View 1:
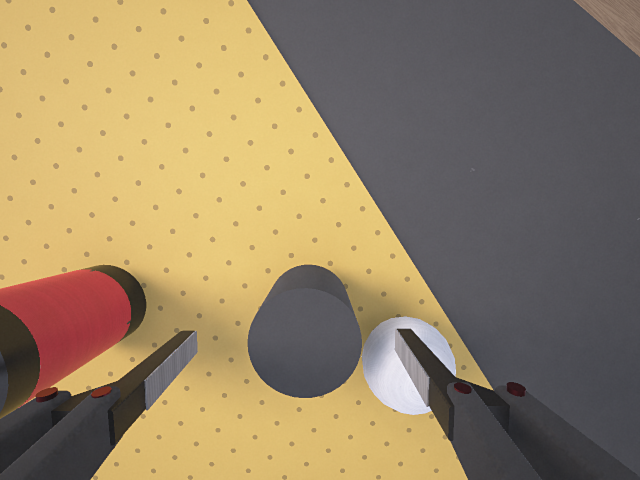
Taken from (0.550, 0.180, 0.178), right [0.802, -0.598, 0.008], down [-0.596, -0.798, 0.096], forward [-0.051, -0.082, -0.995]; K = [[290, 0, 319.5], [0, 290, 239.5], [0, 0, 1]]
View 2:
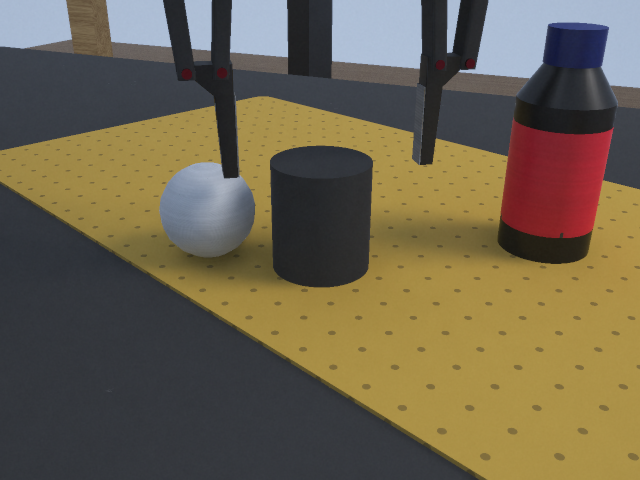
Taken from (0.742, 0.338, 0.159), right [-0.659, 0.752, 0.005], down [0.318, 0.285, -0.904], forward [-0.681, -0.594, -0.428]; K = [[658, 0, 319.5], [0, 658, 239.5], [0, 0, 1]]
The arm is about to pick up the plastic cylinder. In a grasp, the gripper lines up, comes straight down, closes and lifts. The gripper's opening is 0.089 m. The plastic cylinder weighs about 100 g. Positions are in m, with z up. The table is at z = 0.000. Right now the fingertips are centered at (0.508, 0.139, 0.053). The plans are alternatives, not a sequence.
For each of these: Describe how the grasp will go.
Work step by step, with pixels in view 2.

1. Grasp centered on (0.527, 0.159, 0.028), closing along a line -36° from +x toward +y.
Open fingertips: (238, 245) and (422, 229)
Their height above the table: 0.028 m
Way in: clear.
The fingers overlap it by 0.029 m from their tips.
They meet a corner or a slope.
That's too steep for friction to hold.
Answer: It slips out as the fingers close.

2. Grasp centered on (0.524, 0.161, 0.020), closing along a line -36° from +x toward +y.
Open fingertips: (247, 261) and (428, 244)
Their height above the table: 0.020 m
Way in: clear.
The fingers overlap it by 0.037 m from their tips.
They only catch its edge, so the first finger pushes it aside.
Answer: A finger catches its edge, and pushes it aside.

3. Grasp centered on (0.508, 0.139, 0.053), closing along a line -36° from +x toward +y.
Open fingertips: (238, 174) and (415, 162)
Their height above the table: 0.053 m
Way in: clear.
The fingers overlap it by 0.004 m from their tips.
Width at the pads: 0.049 m
Once gripped, the pads press on it head-on.
Weight: about 100 g
Center of mass: (321, 214), 0.001 m horizontally from the middle of where it's gripped
The pads can hold that.
Answer: It's held firmly, and lifts cleanly.

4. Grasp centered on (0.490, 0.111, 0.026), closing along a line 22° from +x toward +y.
Open fingertips: (279, 226) and (335, 170)
Their height above the table: 0.026 m
Way in: a finger hits the plastic cylinder at (287, 169).
Answer: A finger hits the plastic cylinder on the way in.

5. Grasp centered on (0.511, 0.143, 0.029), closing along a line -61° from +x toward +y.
Open fingertips: (245, 208) and (420, 224)
Their height above the table: 0.029 m
Way in: a finger hits the ball at (232, 176).
Answer: A finger hits the ball on the way in.

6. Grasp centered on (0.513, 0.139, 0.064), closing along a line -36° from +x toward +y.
Open fingertips: (228, 153) and (409, 142)
Their height above the table: 0.064 m
Way in: clear.
Between the pads: nothing. They close 0.007 m short of it.
Answer: The fingers miss it, and close on air.

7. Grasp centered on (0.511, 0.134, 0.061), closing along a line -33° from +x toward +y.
Open fingertips: (226, 158) and (402, 143)
Their height above the table: 0.061 m
Way in: clear.
Between the pads: nothing. They close 0.005 m short of it.
Answer: The fingers miss it, and close on air.
